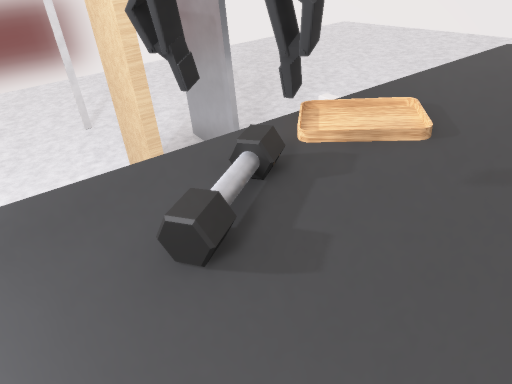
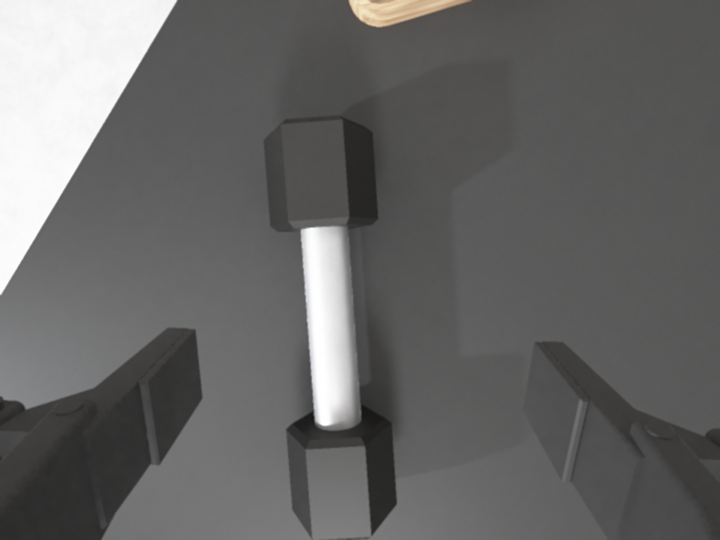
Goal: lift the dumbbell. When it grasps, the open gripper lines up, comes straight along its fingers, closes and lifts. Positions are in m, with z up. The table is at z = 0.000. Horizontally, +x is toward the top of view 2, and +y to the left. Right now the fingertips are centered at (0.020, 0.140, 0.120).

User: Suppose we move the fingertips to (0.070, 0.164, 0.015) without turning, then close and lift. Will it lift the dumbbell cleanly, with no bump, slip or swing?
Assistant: No
